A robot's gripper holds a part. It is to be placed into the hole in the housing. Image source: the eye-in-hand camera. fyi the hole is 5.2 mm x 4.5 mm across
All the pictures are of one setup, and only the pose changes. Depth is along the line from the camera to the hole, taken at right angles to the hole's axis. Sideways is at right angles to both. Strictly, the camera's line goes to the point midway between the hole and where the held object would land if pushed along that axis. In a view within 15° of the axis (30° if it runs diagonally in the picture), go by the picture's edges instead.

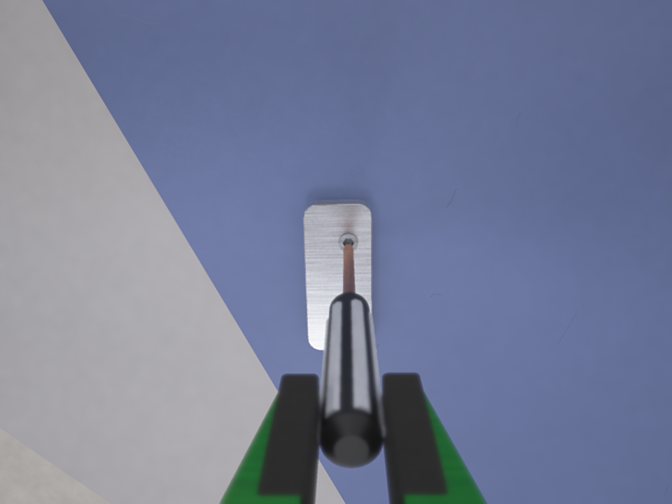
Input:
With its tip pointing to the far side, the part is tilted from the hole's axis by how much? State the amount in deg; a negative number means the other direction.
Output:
0

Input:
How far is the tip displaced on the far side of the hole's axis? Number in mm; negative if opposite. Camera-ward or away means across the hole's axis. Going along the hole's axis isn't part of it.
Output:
0.0

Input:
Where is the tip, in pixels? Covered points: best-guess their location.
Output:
(348,248)

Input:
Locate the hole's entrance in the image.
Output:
(348,243)

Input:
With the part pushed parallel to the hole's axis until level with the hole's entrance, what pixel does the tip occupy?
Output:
(348,243)

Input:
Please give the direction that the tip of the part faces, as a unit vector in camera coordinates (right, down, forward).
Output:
[0.02, -0.29, 0.96]

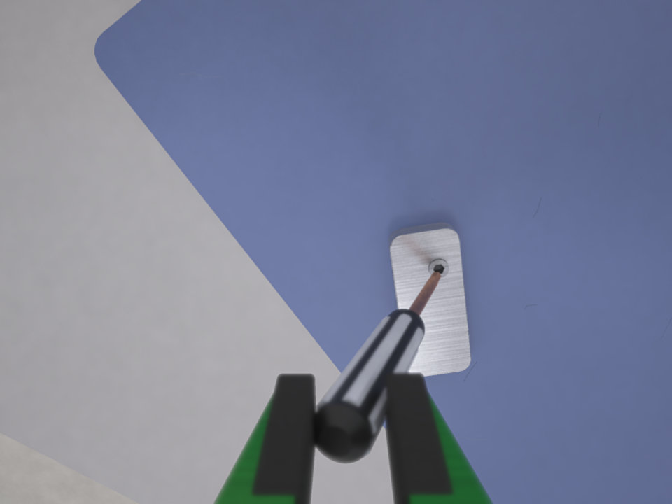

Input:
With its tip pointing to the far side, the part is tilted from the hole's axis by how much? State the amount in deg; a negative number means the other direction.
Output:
14

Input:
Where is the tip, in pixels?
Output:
(436,276)

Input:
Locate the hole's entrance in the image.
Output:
(438,269)

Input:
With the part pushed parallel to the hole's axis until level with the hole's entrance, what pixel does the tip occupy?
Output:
(434,271)

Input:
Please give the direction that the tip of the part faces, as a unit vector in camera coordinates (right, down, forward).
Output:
[0.31, -0.19, 0.93]

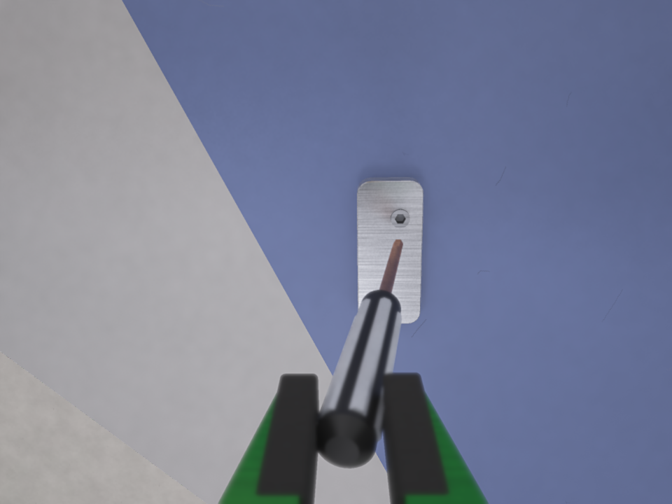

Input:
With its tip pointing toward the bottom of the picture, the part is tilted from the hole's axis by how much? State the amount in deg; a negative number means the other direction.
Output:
-1

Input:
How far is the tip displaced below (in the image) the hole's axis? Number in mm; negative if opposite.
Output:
5.7

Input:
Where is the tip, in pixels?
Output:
(398,243)

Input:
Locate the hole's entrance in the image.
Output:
(400,219)

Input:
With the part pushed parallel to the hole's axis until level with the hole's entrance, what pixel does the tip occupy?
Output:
(395,230)

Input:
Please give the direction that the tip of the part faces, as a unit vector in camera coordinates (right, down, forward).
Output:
[0.18, -0.31, 0.93]

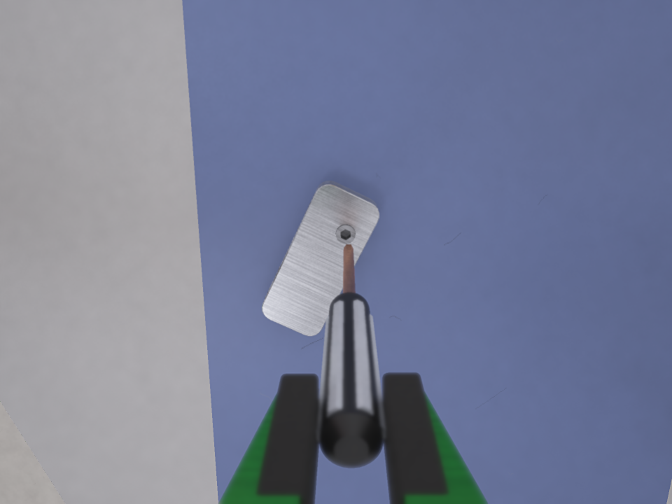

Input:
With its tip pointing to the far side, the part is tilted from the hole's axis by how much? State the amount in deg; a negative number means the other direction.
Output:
0

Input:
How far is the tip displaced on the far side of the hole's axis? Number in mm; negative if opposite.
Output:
3.9

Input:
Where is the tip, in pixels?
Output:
(348,248)

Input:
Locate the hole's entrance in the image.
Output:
(345,234)

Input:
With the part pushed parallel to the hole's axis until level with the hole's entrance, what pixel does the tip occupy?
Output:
(348,242)

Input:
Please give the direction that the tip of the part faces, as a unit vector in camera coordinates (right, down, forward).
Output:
[0.02, -0.29, 0.96]

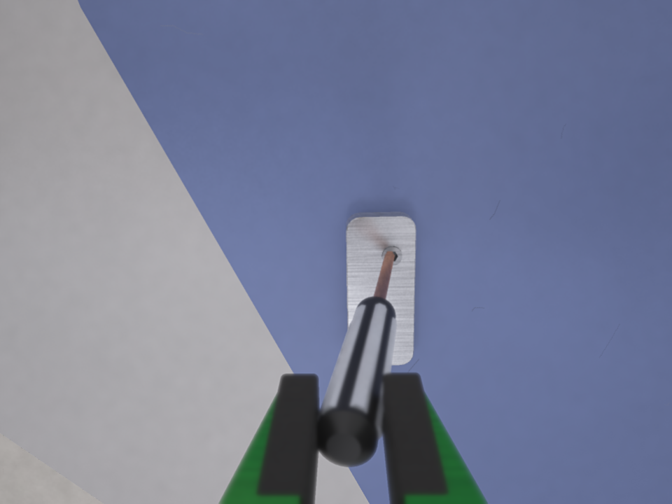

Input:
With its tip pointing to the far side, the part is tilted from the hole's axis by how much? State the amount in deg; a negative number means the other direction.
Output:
3

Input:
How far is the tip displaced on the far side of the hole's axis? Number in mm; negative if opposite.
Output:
-1.9

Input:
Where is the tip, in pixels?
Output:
(389,255)

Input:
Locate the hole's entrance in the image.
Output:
(392,256)

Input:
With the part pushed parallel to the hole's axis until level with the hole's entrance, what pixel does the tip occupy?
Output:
(389,253)

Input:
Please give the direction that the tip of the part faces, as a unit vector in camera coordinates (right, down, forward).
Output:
[0.16, -0.26, 0.95]

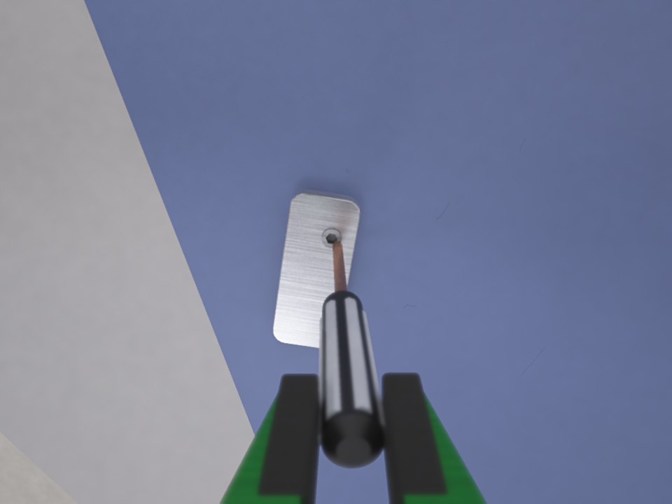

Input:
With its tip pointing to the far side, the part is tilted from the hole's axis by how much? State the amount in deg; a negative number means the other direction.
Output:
-1

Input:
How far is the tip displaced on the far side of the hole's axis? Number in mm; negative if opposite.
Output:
2.4

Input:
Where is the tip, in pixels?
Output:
(337,245)

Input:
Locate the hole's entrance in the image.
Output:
(331,238)

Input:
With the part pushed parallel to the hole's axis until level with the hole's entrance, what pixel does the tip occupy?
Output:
(337,244)

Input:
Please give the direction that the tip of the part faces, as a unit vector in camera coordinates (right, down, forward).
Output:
[-0.02, -0.30, 0.95]
